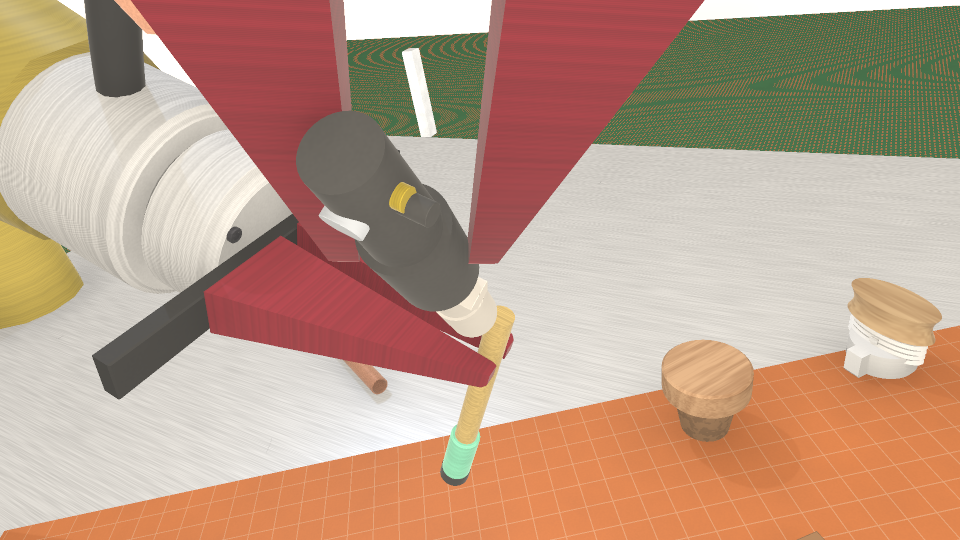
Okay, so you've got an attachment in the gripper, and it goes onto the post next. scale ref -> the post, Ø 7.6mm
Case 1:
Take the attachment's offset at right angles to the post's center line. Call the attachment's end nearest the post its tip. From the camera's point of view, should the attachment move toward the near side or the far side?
Toward the far side.
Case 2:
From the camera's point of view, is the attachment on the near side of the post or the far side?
The near side.
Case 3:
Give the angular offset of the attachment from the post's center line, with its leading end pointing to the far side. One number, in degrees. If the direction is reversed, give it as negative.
+33
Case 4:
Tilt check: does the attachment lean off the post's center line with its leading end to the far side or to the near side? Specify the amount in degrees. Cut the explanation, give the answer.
far side, 33°
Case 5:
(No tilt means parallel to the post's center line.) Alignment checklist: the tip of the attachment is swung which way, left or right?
right
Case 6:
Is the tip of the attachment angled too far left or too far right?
Too far right
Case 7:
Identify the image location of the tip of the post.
(501, 315)
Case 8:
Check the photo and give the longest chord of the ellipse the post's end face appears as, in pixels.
27 px
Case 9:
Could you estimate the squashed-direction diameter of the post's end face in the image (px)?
19 px
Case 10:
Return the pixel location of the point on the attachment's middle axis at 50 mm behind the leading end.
(418, 246)
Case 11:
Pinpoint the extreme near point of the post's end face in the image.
(499, 325)
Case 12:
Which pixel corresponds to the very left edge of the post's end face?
(488, 311)
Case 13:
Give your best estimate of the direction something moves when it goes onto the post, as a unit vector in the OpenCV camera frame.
[-0.18, 0.72, 0.67]
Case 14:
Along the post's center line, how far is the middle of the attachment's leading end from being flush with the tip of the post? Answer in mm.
5 mm
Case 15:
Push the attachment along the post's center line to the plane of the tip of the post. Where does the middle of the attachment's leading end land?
(469, 325)
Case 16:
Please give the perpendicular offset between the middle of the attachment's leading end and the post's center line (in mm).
10 mm
